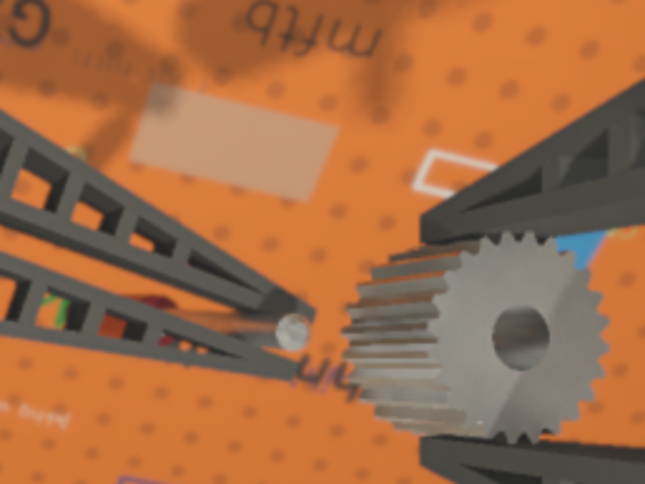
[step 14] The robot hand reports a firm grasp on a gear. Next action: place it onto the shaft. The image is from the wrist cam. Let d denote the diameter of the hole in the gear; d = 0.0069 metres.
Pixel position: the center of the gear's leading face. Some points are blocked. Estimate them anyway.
[424, 341]

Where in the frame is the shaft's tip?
[297, 332]

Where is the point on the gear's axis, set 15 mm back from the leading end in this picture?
[509, 337]

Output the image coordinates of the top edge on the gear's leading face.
[429, 257]

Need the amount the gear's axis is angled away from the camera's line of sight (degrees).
34°

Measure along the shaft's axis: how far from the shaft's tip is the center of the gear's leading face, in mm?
26.1 mm

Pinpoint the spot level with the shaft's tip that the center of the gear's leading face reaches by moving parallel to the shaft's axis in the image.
[326, 333]

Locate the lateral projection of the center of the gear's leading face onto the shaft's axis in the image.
[390, 340]

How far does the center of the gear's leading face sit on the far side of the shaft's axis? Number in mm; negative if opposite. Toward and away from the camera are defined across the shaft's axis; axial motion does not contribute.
4.3

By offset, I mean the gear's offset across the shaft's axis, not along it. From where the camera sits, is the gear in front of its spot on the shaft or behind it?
behind

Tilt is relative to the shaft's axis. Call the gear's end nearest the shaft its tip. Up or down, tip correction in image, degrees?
Up 4°

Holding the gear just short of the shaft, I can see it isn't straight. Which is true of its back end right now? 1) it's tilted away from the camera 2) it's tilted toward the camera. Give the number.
1
